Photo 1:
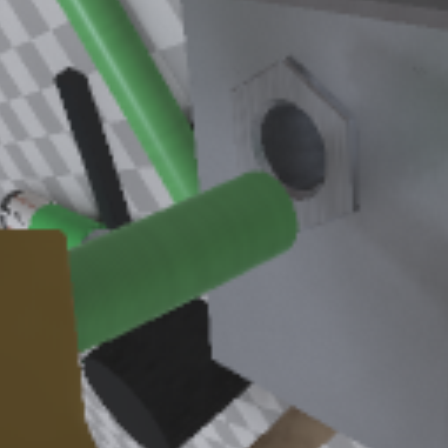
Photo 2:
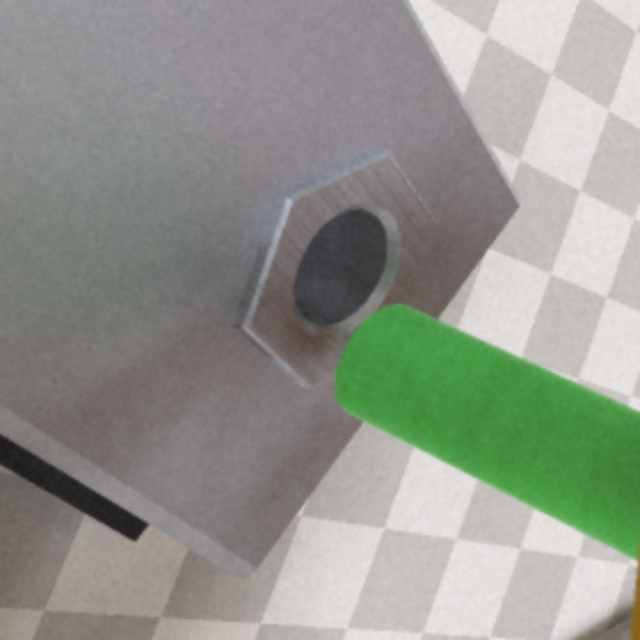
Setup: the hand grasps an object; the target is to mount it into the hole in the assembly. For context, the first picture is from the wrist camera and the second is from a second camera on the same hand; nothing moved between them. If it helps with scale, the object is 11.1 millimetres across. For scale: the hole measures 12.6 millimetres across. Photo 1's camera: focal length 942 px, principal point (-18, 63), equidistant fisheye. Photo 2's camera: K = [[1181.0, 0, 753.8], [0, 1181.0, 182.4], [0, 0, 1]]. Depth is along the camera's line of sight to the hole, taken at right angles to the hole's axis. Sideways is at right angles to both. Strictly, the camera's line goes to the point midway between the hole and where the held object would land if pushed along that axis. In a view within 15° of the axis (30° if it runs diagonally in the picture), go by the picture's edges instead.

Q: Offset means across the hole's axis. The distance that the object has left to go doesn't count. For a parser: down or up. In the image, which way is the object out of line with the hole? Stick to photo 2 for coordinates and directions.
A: down

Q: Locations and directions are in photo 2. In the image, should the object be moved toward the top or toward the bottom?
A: Top

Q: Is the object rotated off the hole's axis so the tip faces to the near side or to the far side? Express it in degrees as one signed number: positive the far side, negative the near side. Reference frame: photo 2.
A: 0

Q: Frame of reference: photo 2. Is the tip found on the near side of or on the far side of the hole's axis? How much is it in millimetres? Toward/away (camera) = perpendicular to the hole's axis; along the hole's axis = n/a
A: 5 mm to the near side

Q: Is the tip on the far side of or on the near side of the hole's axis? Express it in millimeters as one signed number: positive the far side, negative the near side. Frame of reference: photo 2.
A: -5
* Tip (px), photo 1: (265, 212)
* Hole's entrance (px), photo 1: (287, 149)
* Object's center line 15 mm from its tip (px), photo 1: (173, 256)
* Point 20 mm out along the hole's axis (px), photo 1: (175, 199)
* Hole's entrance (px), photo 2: (350, 270)
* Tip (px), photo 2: (380, 359)
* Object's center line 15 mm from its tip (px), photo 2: (505, 420)
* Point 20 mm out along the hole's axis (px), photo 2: (503, 339)
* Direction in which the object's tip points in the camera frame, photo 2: [-0.87, -0.30, 0.39]
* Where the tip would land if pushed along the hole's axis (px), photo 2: (290, 316)
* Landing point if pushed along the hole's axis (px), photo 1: (328, 181)

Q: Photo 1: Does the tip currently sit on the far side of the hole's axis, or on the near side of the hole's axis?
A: Near side
